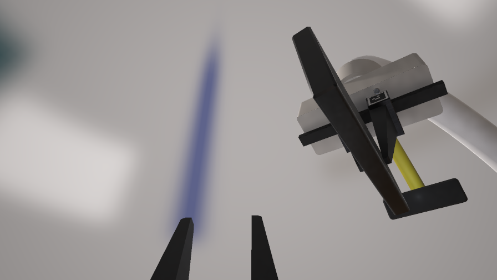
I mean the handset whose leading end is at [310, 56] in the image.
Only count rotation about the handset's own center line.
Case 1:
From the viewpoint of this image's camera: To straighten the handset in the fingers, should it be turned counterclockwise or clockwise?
Clockwise
